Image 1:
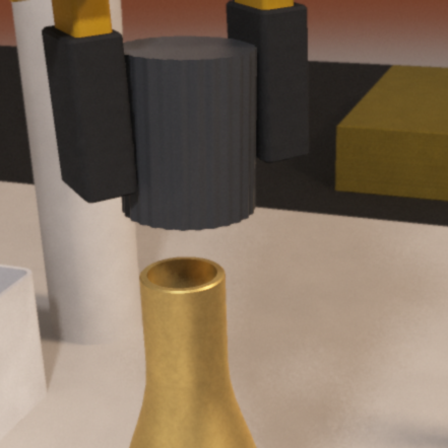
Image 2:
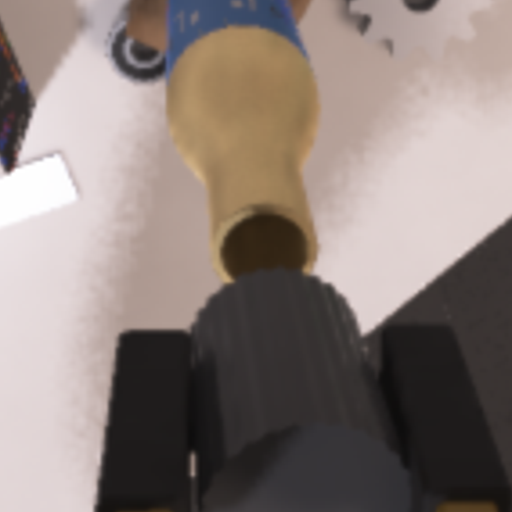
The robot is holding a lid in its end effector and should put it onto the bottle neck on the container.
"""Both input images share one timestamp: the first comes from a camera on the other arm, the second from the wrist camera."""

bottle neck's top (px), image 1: [182, 273]
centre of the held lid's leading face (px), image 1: [188, 207]
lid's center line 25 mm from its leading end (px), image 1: [186, 70]
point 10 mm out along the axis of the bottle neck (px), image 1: [179, 225]
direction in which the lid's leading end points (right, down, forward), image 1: [0.00, 0.92, 0.39]
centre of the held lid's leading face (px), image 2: [273, 344]
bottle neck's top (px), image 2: [264, 252]
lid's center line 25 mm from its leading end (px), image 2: [302, 485]
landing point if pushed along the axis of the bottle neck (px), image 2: [264, 279]
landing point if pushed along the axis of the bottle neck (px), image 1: [192, 282]

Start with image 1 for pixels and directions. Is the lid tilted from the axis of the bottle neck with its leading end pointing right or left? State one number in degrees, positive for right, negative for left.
-2

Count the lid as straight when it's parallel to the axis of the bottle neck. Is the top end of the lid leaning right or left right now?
Right

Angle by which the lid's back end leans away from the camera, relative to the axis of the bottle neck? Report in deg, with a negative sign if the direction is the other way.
1

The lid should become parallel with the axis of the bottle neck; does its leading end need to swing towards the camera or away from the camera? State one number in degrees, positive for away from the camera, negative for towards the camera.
1

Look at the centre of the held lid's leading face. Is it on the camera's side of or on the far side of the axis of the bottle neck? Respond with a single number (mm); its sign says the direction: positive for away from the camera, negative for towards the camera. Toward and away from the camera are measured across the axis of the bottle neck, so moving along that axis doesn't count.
-4.4

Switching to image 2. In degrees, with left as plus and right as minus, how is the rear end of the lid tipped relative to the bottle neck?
-2°

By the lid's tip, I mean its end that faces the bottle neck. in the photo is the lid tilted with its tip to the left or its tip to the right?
left
